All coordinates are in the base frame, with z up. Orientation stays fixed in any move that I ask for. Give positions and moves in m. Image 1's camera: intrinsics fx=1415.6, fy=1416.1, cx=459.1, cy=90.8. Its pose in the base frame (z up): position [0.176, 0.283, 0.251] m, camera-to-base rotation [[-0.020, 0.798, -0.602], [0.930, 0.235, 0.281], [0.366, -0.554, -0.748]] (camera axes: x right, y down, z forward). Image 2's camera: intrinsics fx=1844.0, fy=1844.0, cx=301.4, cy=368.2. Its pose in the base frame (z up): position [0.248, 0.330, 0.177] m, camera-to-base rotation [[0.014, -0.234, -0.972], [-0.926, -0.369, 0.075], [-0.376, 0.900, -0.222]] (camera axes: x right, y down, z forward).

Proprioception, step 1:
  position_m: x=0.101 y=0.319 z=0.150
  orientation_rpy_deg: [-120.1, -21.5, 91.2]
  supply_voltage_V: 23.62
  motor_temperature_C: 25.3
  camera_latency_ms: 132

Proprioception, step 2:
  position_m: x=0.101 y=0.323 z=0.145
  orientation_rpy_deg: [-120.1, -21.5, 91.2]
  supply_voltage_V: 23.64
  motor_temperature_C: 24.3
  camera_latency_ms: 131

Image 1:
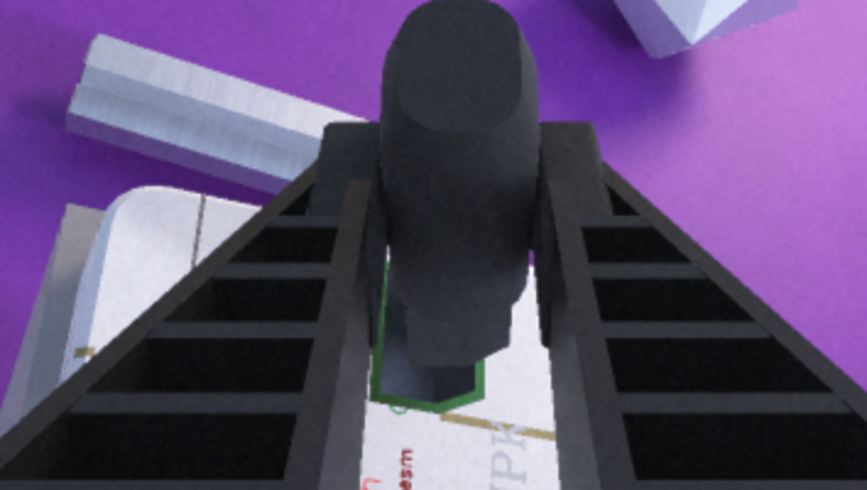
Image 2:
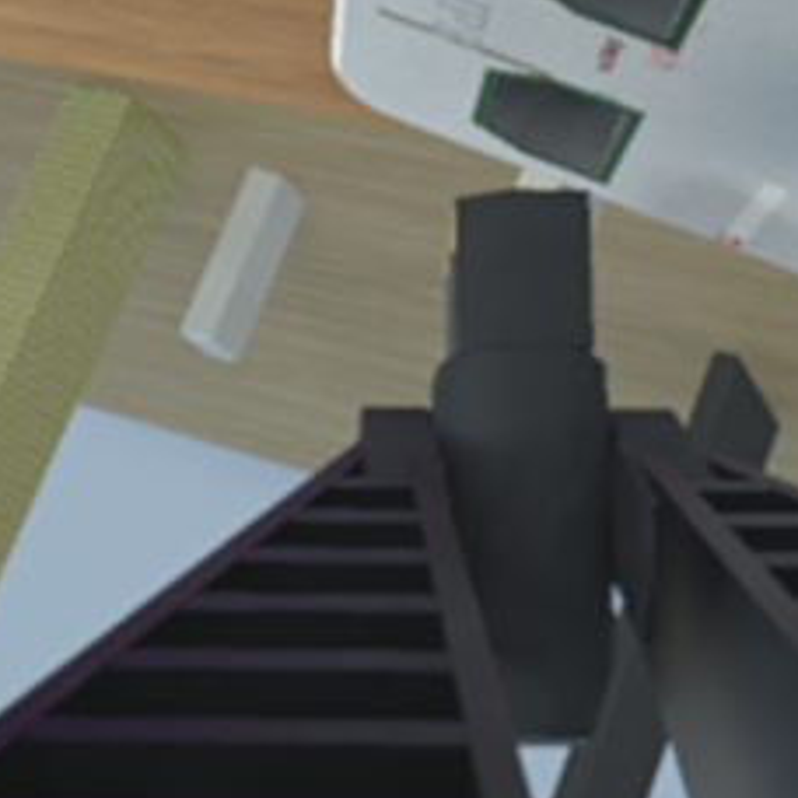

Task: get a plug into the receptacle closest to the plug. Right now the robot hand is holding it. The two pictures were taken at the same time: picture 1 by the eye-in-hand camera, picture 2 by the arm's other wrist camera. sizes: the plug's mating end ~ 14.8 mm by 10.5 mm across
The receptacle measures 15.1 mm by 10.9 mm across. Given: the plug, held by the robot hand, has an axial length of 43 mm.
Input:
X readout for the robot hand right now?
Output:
0.101 m

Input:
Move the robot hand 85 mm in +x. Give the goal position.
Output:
x=0.186 y=0.323 z=0.145

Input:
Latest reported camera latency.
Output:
131 ms

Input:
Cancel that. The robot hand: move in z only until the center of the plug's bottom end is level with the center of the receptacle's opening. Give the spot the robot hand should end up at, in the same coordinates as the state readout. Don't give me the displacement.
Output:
x=0.101 y=0.323 z=0.136
